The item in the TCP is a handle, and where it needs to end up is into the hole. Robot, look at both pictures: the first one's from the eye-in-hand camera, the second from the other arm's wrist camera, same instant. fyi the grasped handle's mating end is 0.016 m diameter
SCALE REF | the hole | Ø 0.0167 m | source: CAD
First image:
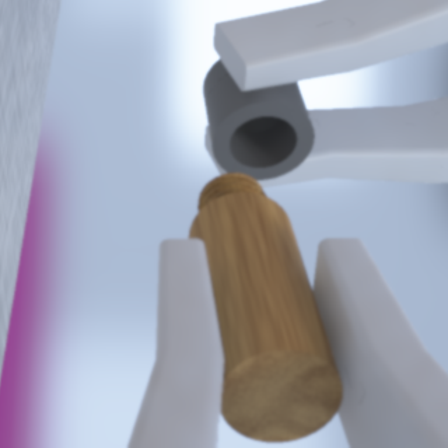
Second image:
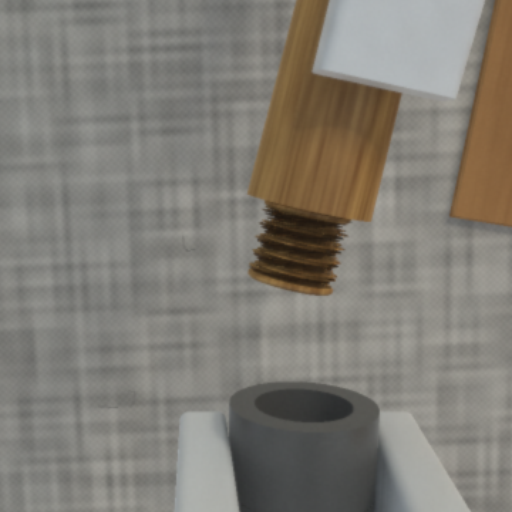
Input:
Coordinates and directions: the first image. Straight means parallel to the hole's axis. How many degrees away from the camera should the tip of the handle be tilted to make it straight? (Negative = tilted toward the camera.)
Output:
-11.8°
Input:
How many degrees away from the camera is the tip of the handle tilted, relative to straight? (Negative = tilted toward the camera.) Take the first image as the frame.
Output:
11.8°
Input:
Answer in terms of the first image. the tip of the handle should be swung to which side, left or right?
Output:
right
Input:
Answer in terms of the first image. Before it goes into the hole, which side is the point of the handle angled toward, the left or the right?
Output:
It's angled toward the left.
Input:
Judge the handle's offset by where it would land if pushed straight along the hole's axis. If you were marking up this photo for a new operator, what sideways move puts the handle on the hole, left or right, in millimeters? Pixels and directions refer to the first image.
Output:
Right, 10 mm
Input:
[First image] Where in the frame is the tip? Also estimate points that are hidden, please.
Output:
[231, 200]
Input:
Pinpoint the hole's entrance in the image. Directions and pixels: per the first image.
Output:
[263, 142]
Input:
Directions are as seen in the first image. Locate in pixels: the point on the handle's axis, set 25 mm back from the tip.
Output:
[248, 267]
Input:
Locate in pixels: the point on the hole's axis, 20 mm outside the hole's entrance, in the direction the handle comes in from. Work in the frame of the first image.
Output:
[277, 199]
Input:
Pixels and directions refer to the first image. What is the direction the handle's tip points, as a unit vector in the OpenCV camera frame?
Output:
[-0.01, -0.43, 0.90]
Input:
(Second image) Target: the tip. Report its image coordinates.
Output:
[289, 284]
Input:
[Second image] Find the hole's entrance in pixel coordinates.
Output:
[303, 404]
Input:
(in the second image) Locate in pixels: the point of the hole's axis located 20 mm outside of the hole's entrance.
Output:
[307, 290]
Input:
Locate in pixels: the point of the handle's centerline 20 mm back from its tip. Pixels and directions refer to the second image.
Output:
[316, 174]
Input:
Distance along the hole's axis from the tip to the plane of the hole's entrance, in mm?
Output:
19 mm
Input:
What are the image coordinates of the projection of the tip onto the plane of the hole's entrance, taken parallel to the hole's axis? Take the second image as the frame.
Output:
[285, 385]
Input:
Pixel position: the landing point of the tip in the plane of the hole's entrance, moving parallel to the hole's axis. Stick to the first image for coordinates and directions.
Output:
[221, 147]
